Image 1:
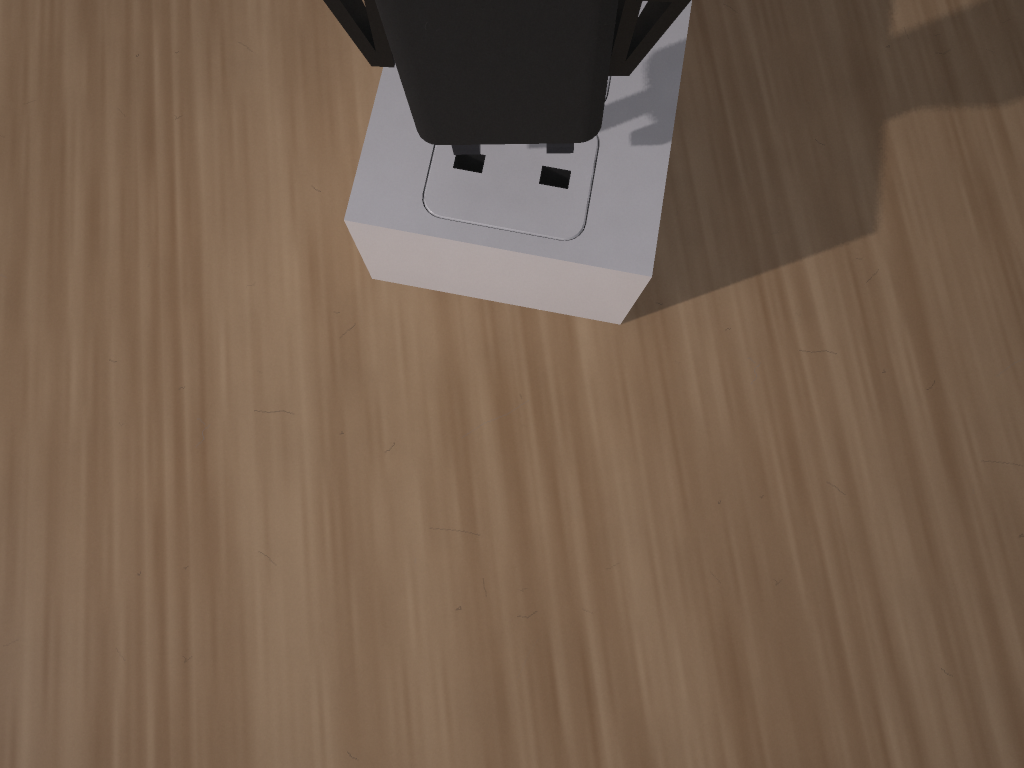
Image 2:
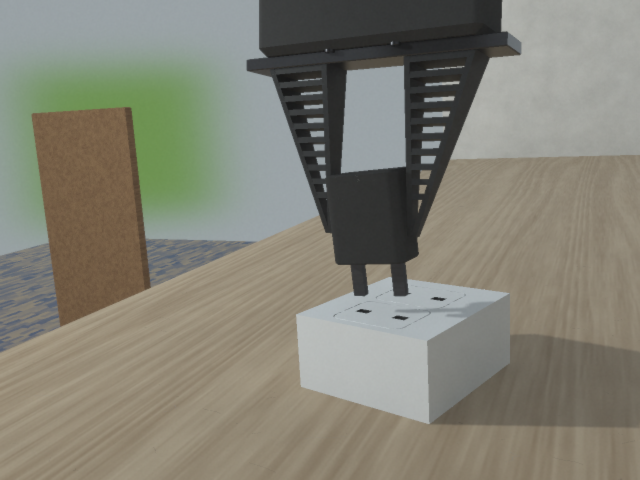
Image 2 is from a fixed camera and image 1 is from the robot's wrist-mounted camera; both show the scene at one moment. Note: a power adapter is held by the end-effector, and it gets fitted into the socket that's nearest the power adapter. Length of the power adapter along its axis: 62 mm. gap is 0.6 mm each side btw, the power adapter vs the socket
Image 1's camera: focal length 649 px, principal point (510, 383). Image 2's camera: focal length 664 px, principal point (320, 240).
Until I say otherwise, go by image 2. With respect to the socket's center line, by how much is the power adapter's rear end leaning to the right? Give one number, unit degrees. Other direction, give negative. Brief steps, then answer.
Tip at (381, 295)
50 mm back along its center line: (369, 195)
If it were straight, that would be at (377, 195)
The difference has a component of 7.3 px to the left
At about 2.07 px/mm, that's 7.3 / 2.07 = 3.5 mm
Its rear end leans asin(3.5 / 50) = 4° that way, so its tip points to the right
=> -4
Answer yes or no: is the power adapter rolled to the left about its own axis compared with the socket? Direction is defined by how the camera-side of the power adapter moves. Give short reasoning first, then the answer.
Across its tip, its midline runs from (355, 295) to (407, 295)
Matched to the socket, that would run from (358, 294) to (405, 297)
So it's rolled about 9° to the right
=> No
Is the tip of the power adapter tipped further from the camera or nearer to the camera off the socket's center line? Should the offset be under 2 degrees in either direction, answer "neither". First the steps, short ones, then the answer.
If it were straight, the power adapter would be seen about 74° from end-on
It's seen about 77° from end-on
Its rear end leans 77 - 74 = 3° further from the camera, so its tip points nearer to the camera
=> Nearer
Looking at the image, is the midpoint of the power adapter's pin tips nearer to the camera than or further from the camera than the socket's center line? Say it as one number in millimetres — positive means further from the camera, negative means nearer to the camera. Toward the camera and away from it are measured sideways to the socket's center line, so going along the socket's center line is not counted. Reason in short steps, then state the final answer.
Image 2: tip at (381, 295), socket at (381, 314)
Image 1: tip at (513, 147), socket at (512, 169)
Let g be the gap along the axis, d the offset away from image 2's camera, and s the offset to the right in image 2
s ≈ 0.0 mm
In image 2 it looks 9.3 mm out along the axis: 0.95 g + 0.3 d = 9.3
In image 1 it looks 4.9 mm out along the axis: 0.5 g + 0.76 d + 0.41 s = 4.9
Solving: g = 9.8 mm, d = 0.0 mm
=> 0.0
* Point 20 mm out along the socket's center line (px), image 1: (515, 121)
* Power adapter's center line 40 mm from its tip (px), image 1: (502, 17)
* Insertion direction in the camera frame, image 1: [-0.03, 0.21, 0.98]
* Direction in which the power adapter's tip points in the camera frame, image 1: [0.05, 0.23, 0.97]
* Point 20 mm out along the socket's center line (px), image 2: (380, 275)
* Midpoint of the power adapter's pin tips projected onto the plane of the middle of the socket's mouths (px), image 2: (381, 314)
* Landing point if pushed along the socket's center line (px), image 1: (512, 169)
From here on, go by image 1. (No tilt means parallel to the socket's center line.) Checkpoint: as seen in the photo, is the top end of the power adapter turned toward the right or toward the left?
left
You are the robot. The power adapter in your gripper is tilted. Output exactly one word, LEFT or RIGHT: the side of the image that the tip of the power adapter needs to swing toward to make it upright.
LEFT
